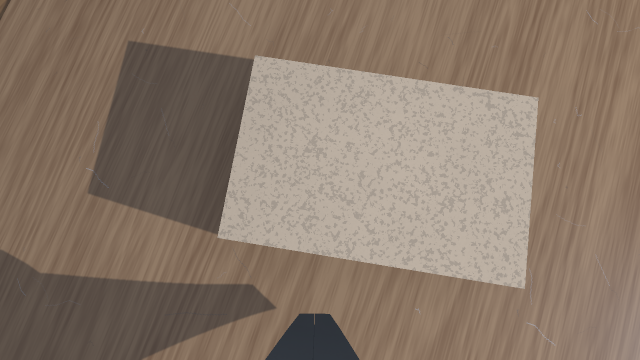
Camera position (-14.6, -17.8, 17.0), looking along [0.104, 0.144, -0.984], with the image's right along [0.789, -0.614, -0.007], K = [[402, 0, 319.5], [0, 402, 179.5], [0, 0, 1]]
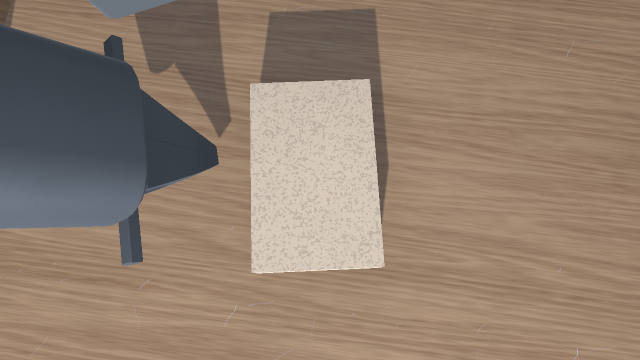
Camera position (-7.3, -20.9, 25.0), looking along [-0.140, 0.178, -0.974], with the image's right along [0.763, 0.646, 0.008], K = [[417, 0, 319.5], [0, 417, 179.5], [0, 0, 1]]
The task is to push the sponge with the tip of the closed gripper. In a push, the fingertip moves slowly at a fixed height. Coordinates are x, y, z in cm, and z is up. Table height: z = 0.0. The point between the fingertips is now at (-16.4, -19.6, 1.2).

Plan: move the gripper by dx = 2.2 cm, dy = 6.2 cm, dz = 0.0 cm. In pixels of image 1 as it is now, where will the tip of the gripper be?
(264, 156)

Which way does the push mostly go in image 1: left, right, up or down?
up

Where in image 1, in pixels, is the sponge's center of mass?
(377, 173)

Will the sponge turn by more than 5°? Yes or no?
Yes

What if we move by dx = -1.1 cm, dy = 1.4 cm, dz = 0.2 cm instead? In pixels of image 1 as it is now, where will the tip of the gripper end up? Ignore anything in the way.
(269, 308)

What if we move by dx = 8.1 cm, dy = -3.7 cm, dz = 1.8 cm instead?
(569, 265)

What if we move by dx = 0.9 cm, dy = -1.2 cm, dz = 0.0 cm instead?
(353, 330)
